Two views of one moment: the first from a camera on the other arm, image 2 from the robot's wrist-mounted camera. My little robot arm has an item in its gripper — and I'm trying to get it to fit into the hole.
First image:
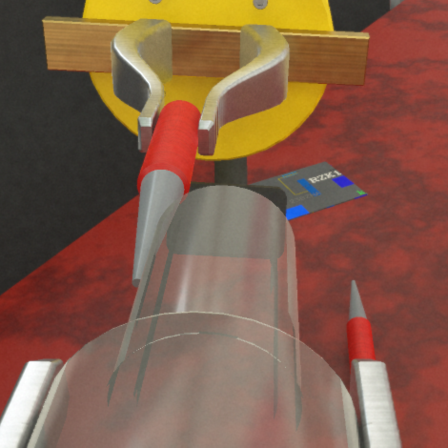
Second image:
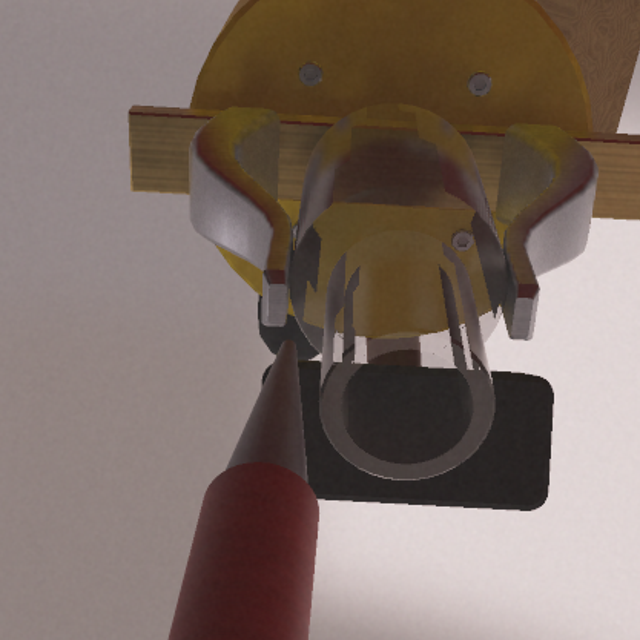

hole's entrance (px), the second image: (407, 408)
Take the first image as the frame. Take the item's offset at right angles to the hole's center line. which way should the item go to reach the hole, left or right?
right
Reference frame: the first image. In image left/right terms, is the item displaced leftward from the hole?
Yes
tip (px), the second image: (288, 346)
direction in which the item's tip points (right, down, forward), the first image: [0.02, 0.45, -0.89]
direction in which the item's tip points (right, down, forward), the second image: [0.04, -0.45, 0.89]
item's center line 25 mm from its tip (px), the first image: (157, 205)
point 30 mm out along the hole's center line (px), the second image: (418, 559)
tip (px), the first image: (137, 283)
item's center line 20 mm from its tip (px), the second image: (273, 436)
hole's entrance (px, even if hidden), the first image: (224, 245)
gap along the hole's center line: 2 mm
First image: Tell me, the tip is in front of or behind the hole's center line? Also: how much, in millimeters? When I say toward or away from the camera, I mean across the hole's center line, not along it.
12 mm behind
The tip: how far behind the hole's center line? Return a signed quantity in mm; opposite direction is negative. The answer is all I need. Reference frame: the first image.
+12
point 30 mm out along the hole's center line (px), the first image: (235, 160)
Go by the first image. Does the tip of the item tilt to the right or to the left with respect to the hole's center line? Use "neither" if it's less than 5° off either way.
neither
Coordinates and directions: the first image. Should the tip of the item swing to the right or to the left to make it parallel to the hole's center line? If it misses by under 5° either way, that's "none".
none
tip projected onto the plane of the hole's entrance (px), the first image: (134, 292)
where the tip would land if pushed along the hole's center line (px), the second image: (290, 337)
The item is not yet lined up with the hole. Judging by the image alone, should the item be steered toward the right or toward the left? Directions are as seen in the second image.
Toward the right
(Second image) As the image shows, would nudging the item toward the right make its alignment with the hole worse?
No
